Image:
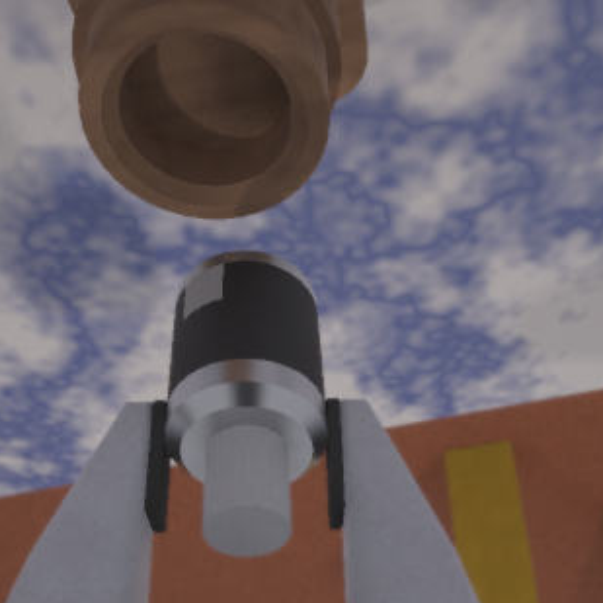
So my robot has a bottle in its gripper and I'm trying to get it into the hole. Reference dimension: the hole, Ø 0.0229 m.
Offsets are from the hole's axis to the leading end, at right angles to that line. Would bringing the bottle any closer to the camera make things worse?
No

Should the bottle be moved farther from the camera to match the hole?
No

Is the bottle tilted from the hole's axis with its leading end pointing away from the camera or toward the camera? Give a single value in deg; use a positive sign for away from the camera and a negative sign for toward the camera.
10

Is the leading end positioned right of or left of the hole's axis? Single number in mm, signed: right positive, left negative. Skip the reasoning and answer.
6.4

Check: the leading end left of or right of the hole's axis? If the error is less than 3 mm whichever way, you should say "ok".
right

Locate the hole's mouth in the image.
[206, 126]

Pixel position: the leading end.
[246, 301]

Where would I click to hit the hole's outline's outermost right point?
[292, 134]

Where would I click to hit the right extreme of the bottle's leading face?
[302, 304]

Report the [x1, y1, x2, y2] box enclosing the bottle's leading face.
[190, 254, 302, 343]

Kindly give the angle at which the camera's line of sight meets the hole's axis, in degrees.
38°

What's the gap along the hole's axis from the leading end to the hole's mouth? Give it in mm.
12.0 mm

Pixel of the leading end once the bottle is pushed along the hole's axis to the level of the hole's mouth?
[247, 241]

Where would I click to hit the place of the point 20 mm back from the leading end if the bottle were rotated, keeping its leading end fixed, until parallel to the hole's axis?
[245, 415]
